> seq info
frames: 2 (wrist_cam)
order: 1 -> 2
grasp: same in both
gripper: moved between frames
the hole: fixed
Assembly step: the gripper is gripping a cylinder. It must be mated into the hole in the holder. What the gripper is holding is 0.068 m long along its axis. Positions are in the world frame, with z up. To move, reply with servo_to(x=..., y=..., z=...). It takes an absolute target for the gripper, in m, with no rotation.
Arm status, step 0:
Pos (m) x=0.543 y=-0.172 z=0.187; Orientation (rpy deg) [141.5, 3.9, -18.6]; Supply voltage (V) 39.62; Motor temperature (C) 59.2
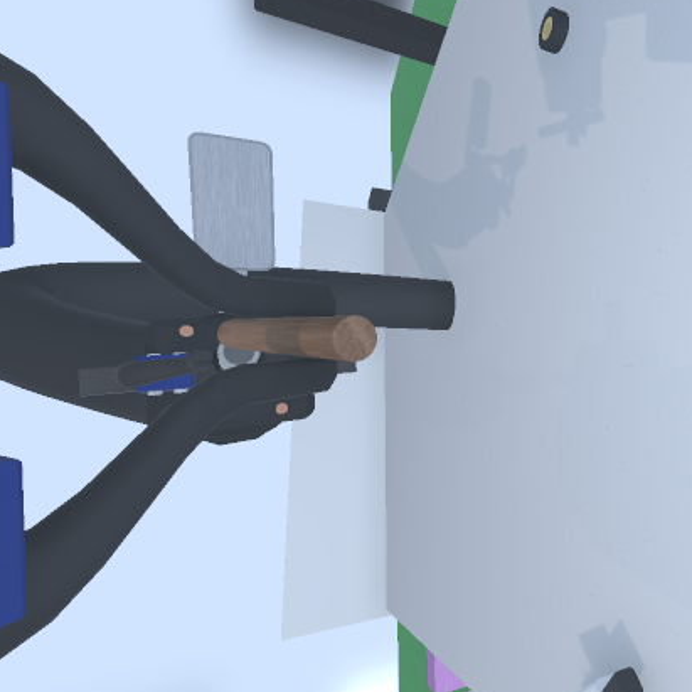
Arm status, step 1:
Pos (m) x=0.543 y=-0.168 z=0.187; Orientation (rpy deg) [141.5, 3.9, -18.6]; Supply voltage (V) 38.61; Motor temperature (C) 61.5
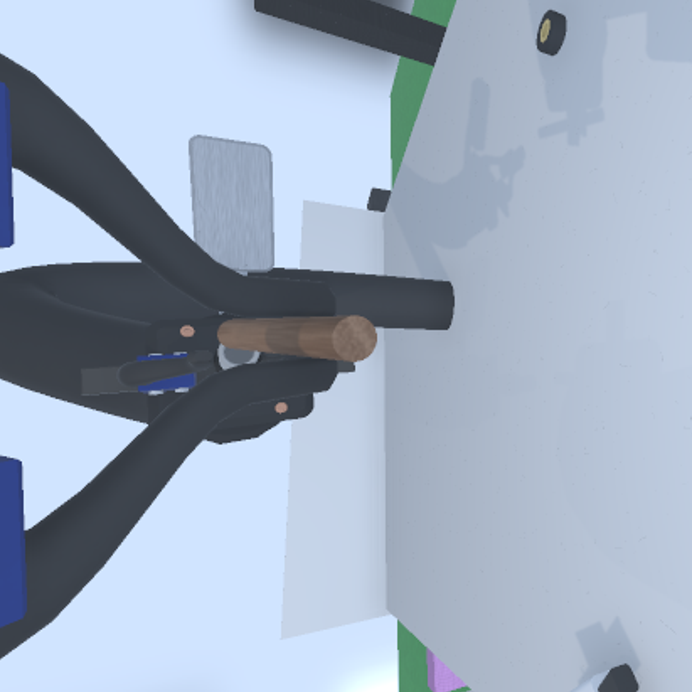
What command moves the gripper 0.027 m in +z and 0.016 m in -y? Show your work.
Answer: Now at x=0.543 y=-0.168 z=0.187
Move by x=0.000 y=-0.016 z=0.027
x: 0.543 + 0.000 = 0.543
y: -0.168 - 0.016 = -0.184
z: 0.187 + 0.027 = 0.214
Final answer: servo_to(x=0.543, y=-0.184, z=0.214)

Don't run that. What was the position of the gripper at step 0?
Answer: x=0.543 y=-0.172 z=0.187

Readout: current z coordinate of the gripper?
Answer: 0.187 m
